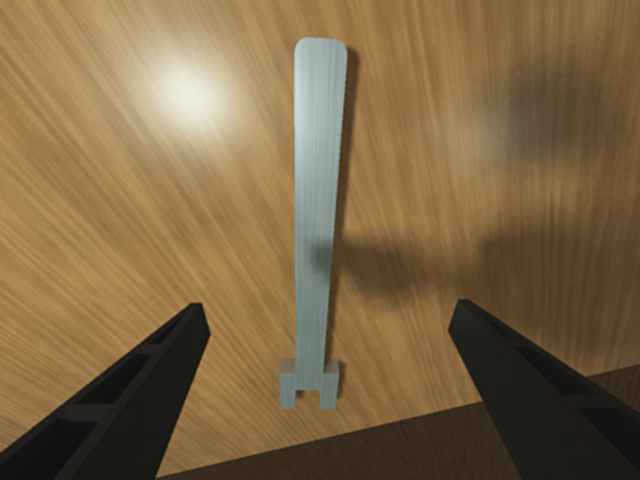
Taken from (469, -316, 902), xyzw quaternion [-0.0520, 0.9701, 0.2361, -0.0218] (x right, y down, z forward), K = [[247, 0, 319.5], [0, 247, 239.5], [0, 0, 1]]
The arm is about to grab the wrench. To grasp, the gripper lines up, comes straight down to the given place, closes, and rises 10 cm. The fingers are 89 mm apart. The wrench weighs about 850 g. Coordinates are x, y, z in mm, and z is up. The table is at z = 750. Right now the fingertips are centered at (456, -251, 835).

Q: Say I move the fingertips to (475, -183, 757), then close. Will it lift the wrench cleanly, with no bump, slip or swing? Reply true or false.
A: true

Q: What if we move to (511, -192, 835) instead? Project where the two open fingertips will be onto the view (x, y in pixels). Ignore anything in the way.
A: (96, 406) and (292, 403)

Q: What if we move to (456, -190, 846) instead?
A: (210, 441) and (415, 436)
